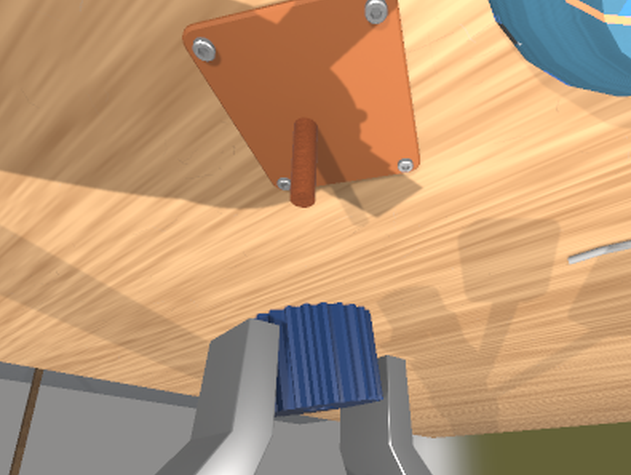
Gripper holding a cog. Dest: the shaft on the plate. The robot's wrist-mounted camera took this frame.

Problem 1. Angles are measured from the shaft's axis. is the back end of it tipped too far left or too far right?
right

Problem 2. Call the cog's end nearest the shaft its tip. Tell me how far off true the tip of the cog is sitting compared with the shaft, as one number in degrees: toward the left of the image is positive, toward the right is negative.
9°

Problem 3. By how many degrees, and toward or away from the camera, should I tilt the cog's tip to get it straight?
7 degrees, away from the camera.

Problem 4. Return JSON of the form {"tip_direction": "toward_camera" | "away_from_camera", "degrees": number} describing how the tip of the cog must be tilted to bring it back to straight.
{"tip_direction": "away_from_camera", "degrees": 7}

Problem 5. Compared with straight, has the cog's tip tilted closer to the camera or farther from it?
Closer to the camera.

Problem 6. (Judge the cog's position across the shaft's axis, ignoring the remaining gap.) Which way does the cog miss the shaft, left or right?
right

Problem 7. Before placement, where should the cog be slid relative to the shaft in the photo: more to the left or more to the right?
It should be slid more to the left.

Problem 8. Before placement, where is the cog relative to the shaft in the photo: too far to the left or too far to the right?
It's too far to the right.

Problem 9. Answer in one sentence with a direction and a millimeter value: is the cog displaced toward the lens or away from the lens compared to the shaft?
It is displaced 3.9 mm toward the lens.

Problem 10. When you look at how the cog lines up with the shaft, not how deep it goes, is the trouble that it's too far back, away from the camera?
No
